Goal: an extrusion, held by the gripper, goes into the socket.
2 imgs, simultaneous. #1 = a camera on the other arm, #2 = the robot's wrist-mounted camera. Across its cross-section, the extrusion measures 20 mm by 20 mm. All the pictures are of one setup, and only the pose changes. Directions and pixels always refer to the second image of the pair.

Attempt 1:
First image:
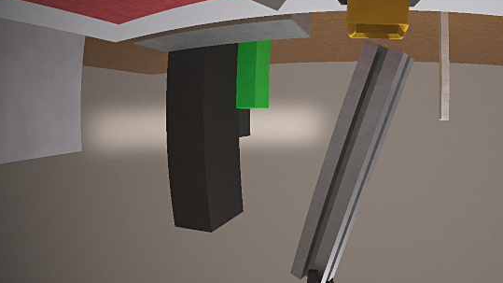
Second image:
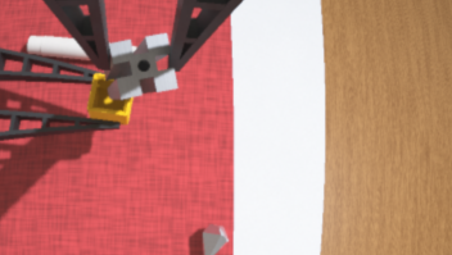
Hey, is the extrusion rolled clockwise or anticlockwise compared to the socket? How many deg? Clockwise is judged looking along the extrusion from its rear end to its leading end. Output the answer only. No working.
anticlockwise, 22 degrees

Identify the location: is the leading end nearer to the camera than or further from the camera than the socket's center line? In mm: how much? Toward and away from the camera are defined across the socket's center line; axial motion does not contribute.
further, 5.2 mm

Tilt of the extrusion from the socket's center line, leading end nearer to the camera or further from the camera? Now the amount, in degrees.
further, 20 degrees

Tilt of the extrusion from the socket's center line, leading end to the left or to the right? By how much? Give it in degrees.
left, 3 degrees

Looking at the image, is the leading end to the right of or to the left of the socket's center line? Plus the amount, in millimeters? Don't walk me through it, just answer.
right, 8.2 mm

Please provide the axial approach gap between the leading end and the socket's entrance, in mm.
7.3 mm

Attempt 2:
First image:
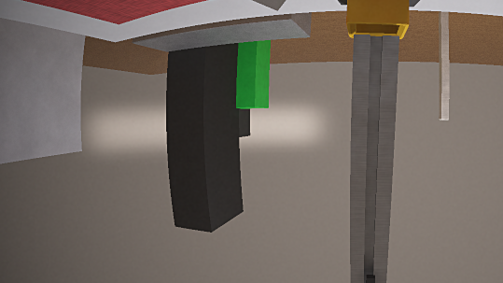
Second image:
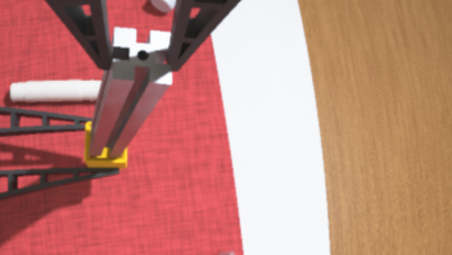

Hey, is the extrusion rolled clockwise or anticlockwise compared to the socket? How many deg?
0 degrees

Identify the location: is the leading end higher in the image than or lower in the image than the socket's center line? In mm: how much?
lower, 0.2 mm

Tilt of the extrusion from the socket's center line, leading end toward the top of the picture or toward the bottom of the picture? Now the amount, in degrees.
up, 1 degree

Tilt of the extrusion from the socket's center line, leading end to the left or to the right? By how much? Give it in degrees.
left, 9 degrees

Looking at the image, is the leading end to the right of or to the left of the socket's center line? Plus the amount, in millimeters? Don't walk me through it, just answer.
0.0 mm

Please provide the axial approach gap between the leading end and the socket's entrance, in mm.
2.7 mm

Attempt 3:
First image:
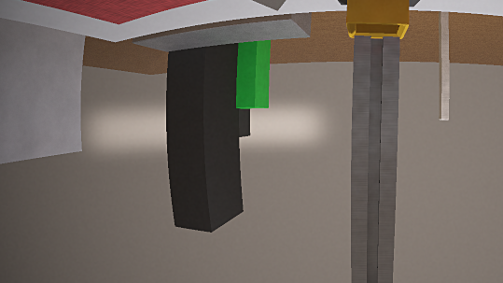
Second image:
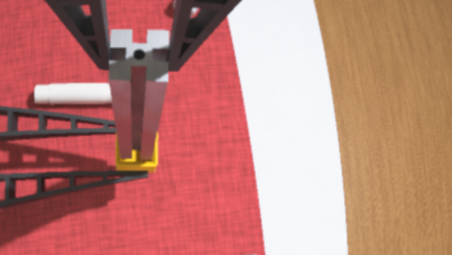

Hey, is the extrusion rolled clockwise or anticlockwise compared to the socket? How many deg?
0 degrees

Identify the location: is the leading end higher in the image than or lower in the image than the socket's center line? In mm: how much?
0.0 mm

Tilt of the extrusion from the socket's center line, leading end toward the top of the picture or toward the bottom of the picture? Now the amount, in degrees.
0 degrees

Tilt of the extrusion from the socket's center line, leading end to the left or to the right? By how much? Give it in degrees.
0 degrees

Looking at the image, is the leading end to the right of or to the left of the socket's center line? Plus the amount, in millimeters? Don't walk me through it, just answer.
0.0 mm

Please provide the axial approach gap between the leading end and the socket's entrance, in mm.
4.7 mm

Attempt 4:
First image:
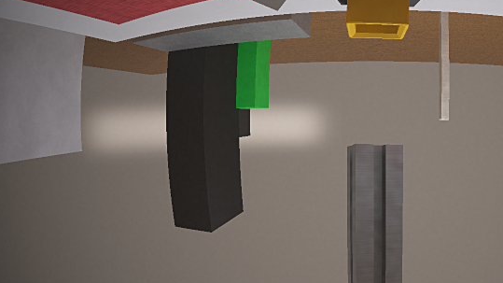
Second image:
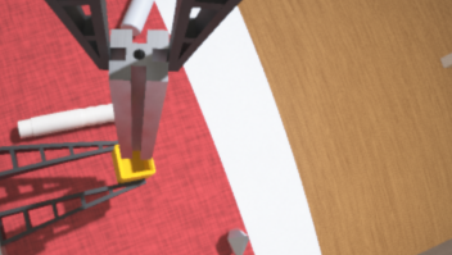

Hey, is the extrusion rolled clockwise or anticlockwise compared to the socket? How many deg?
clockwise, 13 degrees

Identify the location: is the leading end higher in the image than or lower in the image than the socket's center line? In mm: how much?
lower, 2.1 mm

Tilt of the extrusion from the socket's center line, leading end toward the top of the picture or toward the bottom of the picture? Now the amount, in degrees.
up, 1 degree

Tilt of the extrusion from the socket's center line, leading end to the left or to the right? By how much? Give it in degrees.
right, 9 degrees

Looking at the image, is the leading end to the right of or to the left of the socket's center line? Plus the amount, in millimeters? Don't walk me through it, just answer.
left, 8.0 mm

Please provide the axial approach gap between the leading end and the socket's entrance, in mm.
52.9 mm

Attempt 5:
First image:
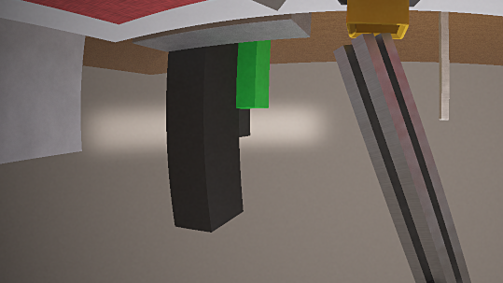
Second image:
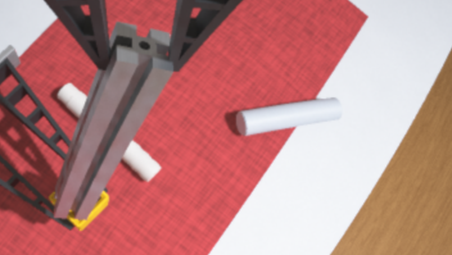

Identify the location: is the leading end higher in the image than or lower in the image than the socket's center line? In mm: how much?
lower, 5.1 mm

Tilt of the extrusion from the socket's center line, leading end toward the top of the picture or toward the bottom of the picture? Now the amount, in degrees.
down, 15 degrees

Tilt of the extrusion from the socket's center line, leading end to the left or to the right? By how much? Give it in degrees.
left, 14 degrees

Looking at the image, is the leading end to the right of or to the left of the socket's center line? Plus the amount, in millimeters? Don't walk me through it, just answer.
left, 4.6 mm

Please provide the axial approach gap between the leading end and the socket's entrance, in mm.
5.1 mm
